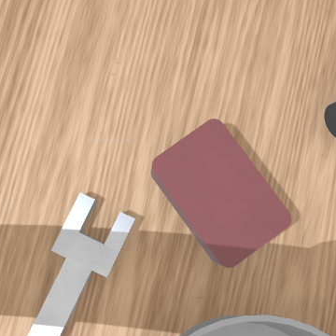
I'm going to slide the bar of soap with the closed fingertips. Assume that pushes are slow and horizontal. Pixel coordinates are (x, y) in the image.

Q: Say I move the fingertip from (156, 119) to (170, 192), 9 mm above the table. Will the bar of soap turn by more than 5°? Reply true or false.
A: true
